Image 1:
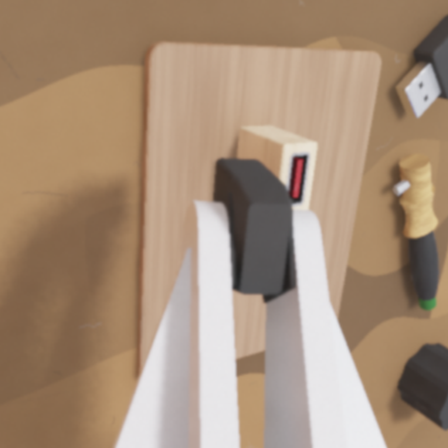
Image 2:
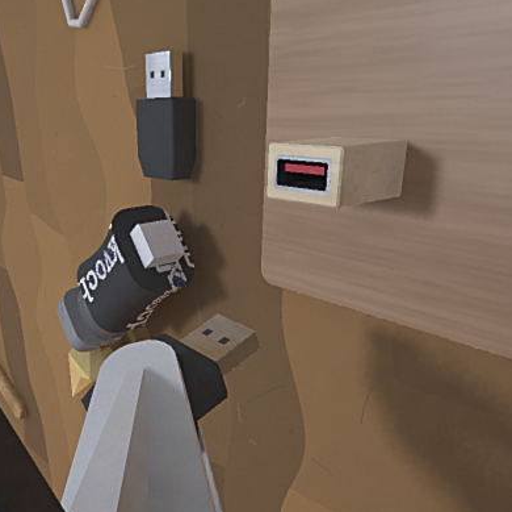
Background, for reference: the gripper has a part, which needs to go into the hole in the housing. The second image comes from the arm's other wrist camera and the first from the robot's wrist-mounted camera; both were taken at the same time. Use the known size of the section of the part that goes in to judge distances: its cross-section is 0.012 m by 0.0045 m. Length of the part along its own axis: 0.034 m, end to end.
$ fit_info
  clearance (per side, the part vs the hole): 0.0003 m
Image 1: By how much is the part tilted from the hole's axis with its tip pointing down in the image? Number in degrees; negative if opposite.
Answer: -7
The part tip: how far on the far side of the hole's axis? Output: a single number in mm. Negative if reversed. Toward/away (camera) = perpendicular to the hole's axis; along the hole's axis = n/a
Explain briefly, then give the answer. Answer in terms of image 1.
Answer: Image 1: tip at x=220, y=189, hole at x=297, y=179
Image 2: tip at x=238, y=329, hole at x=301, y=174
Let g be the gap along the axis, d the offset away from image 1's camera, and s the offset downward in image 1
s ≈ 9.4 mm
In image 1 it looks -13.6 mm out along the axis: 0.69 g + 0.73 d - 0.03 s = -13.6
In image 2 it looks 14.6 mm out along the axis: 0.67 g - 0.44 d - 0.6 s = 14.6
Solving: g = 11.2 mm, d = -28.9 mm
Final answer: -28.9
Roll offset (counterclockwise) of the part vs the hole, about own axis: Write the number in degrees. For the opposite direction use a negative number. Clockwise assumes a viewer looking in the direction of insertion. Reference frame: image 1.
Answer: -1
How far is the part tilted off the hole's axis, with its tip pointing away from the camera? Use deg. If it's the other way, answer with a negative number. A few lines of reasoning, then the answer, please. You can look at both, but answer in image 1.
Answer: Tip at x=220, y=189
30 mm back along its center line: x=258, y=241
If it were straight, that would be at x=314, y=240
The difference has a component of 41.6 px closer to the camera
At about 4.24 px/mm, that's 41.6 / 4.24 = 9.8 mm
Its back end leans asin(9.8 / 30) = 19° that way, so its tip points farther from the camera
Final answer: 19
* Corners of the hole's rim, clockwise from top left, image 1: x=292, y=155, x=308, y=154, x=301, y=202, x=286, y=205
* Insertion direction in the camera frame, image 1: [-0.58, -0.38, 0.72]
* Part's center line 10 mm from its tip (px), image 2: x=202, y=356
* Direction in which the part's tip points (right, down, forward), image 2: [0.77, -0.54, 0.33]
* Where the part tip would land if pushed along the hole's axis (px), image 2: x=277, y=317
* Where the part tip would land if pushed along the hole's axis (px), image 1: x=192, y=173
